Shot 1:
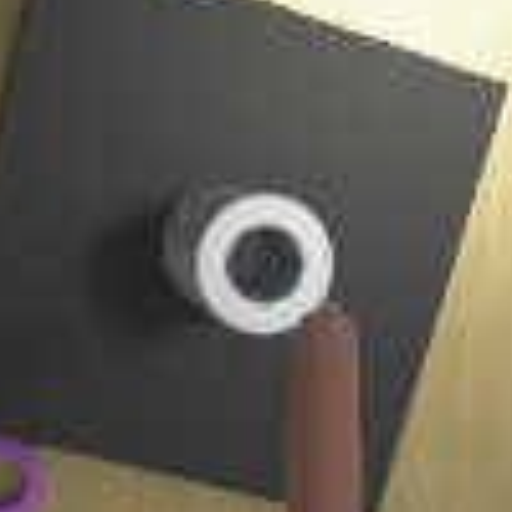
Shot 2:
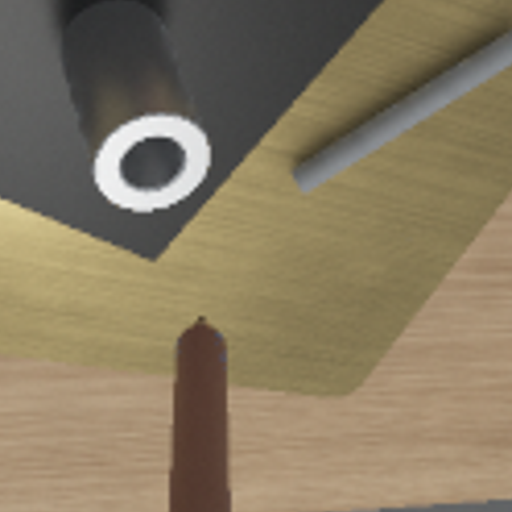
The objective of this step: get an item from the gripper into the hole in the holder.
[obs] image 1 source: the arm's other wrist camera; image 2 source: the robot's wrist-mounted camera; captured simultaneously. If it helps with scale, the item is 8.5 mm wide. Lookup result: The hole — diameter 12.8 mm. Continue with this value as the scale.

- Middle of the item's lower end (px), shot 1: (325, 299)
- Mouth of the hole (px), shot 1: (265, 265)
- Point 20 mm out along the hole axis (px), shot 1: (292, 276)
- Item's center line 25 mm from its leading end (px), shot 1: (324, 388)
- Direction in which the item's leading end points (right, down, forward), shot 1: [0.01, -0.54, 0.84]
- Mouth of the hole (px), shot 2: (152, 164)
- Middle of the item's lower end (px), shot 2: (201, 318)
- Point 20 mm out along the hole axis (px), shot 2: (175, 233)
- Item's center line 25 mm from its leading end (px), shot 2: (200, 390)
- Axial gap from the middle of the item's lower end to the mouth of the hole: 4.29 cm
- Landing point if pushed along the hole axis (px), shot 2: (149, 161)
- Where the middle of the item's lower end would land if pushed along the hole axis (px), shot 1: (262, 271)
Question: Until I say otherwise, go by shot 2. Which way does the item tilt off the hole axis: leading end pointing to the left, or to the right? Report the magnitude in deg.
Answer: 9 degrees right
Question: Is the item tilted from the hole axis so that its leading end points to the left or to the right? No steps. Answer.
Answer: Right
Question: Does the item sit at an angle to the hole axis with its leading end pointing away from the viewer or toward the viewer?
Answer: Away
